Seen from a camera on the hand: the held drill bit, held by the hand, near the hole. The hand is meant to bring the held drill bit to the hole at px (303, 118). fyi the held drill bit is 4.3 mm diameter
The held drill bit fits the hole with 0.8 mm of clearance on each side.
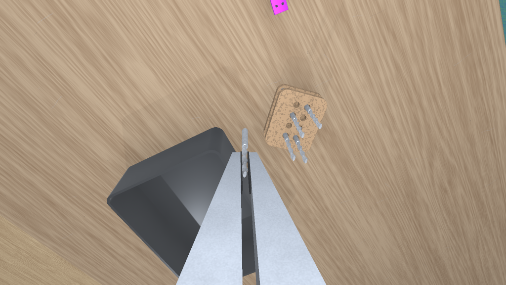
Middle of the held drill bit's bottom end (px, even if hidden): (244, 130)
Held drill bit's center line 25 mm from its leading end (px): (244, 145)
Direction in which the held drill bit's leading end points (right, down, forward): [-0.04, -0.48, 0.88]
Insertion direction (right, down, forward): [-0.06, -0.45, 0.89]
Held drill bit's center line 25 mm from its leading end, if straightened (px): (245, 145)
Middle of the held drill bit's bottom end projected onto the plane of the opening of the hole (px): (243, 112)

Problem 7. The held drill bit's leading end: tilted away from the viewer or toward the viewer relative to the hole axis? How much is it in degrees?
1.1° toward

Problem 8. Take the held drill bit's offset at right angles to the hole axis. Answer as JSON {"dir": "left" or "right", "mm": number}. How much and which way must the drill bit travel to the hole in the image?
{"dir": "right", "mm": 50.0}

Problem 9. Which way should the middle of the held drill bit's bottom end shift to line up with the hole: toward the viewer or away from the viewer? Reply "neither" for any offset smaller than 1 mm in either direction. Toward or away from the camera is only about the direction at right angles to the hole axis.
Away

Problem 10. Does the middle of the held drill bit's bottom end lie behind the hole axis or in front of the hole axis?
In front

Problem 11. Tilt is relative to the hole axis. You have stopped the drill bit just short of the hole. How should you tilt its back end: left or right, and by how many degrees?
Right, 1.8°
